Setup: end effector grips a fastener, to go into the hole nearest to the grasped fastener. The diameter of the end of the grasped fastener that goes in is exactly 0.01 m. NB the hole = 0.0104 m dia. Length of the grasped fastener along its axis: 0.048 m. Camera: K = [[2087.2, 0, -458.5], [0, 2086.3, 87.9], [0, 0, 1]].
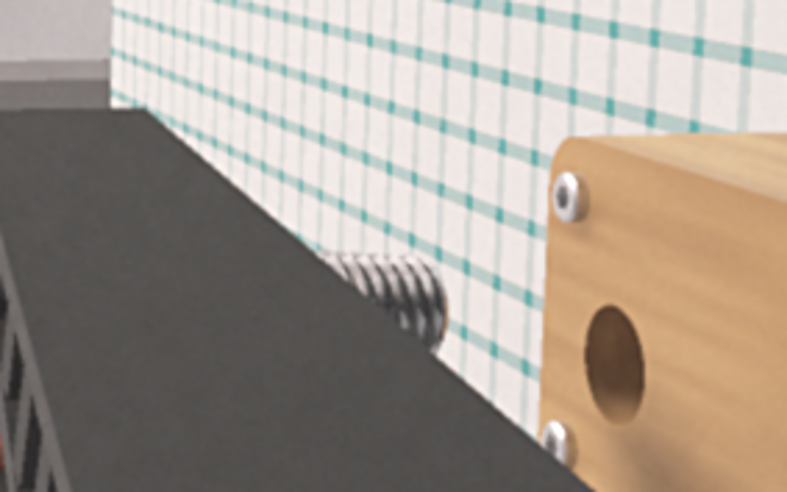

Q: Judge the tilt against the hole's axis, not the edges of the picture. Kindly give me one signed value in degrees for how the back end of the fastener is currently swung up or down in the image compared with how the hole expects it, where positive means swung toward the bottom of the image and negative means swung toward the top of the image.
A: -3°

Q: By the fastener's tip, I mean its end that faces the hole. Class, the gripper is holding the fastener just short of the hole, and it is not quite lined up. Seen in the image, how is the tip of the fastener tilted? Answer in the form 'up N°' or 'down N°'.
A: down 3°

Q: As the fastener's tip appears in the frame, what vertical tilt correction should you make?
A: Tip tilted up

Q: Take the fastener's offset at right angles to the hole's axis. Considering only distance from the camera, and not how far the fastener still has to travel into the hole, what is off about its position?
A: It is too far from the camera

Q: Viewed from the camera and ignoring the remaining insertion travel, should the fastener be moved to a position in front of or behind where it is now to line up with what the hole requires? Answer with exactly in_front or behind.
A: in_front

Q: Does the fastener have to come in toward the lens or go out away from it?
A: in

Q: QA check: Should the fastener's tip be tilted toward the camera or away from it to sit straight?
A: The tip should be tilted 11° toward the camera.

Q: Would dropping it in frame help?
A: Yes

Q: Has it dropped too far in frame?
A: No
